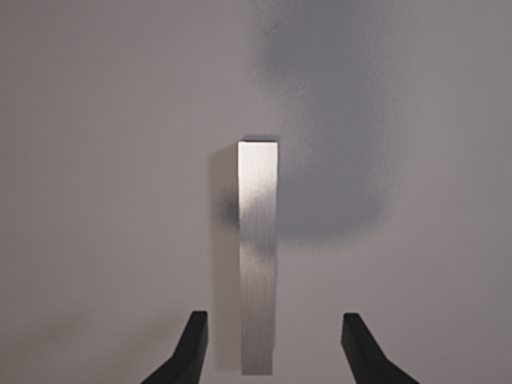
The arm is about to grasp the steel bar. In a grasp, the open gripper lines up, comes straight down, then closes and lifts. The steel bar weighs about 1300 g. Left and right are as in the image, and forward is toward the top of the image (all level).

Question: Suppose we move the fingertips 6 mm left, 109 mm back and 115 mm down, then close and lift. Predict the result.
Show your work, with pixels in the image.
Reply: Open fingertips: (226, 340) and (292, 341)
Their height above the table: 6 mm
Way in: clear.
The fingers overlap it by 24 mm from their tips.
Width at the pads: 27 mm
Once gripped, the pads press on it head-on.
Weight: about 1300 g
Center of mass: (257, 262), 88 mm horizontally from the middle of where it's gripped
That's more twist than the pads can resist.
Answer: It swings in the fingers, since they grip too far from its center of mass.
